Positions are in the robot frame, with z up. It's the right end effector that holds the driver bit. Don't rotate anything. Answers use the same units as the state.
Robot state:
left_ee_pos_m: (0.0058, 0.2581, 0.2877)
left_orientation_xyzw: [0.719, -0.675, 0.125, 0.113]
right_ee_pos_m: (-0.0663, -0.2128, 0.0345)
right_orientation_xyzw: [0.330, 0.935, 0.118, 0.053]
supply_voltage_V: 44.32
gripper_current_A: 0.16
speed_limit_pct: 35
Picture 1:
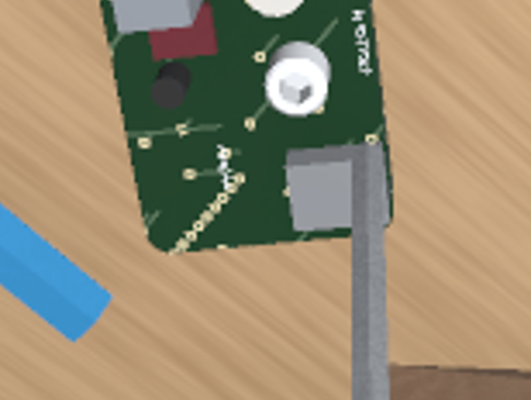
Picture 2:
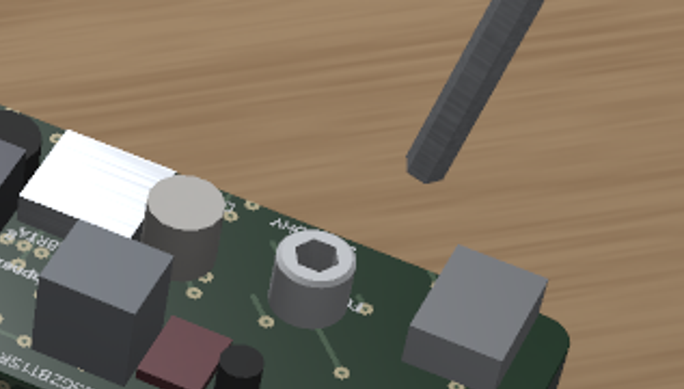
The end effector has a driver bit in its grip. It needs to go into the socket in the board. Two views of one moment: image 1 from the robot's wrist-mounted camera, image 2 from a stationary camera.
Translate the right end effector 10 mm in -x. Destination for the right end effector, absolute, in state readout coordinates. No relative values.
(-0.0763, -0.2128, 0.0345)
